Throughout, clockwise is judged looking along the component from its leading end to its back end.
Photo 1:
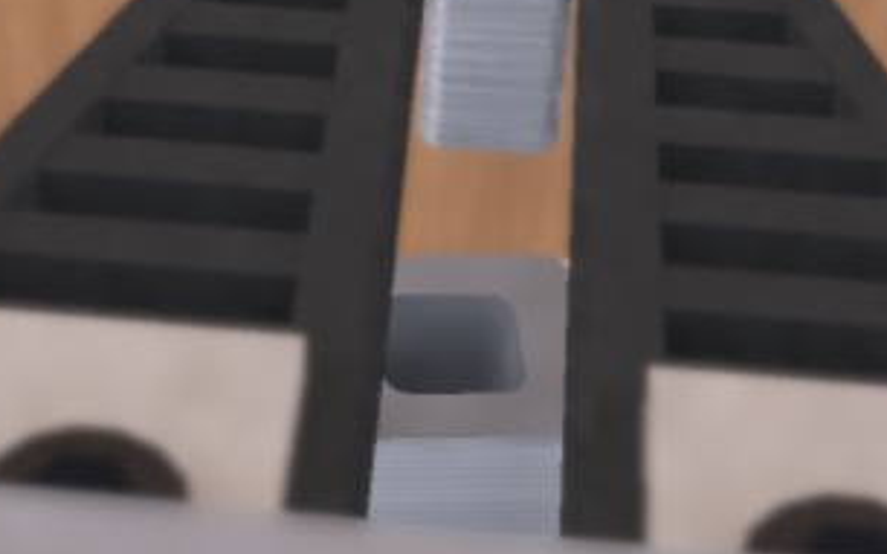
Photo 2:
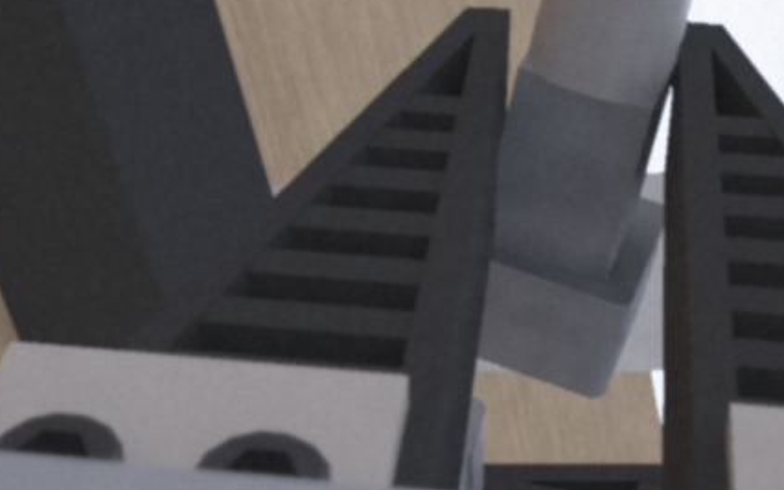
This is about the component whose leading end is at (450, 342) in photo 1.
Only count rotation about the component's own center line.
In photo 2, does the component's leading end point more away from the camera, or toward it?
away
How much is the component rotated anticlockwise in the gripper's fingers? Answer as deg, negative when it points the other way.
+12
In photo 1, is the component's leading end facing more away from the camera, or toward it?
toward
